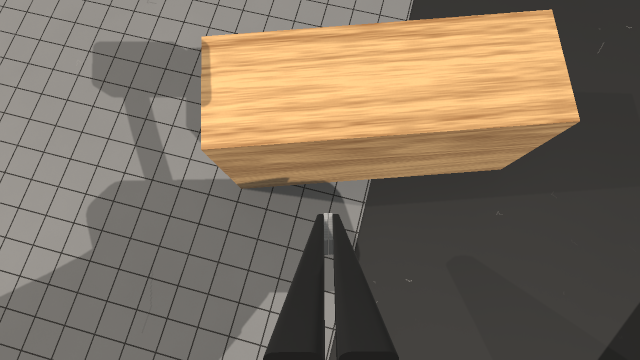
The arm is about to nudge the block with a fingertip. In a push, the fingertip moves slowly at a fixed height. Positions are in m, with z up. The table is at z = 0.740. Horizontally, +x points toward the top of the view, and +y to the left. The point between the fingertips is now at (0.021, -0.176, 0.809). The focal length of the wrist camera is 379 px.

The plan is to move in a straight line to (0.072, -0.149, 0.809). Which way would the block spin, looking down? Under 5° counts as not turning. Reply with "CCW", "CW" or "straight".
CW
